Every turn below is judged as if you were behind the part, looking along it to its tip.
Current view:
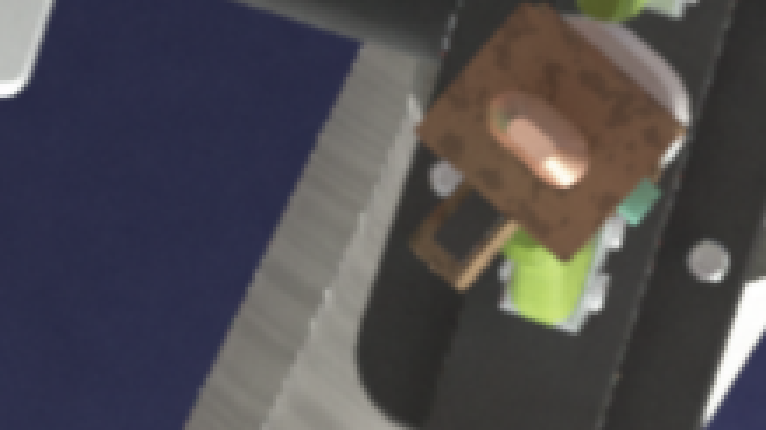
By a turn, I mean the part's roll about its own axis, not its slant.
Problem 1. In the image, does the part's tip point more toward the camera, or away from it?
Toward

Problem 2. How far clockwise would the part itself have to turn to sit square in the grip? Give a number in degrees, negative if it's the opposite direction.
23.7
